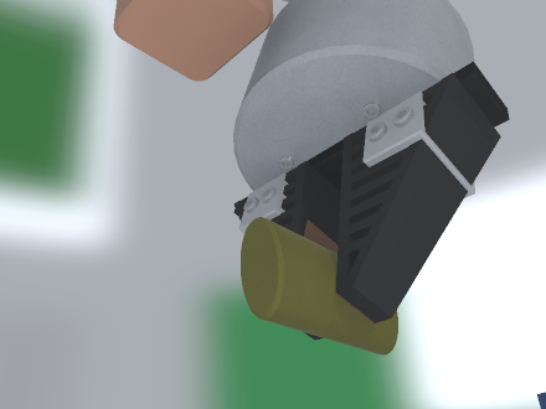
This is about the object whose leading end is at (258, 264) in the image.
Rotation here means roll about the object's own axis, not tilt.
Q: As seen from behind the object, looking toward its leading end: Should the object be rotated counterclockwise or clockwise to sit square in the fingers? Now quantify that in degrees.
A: Counterclockwise, 7 deg
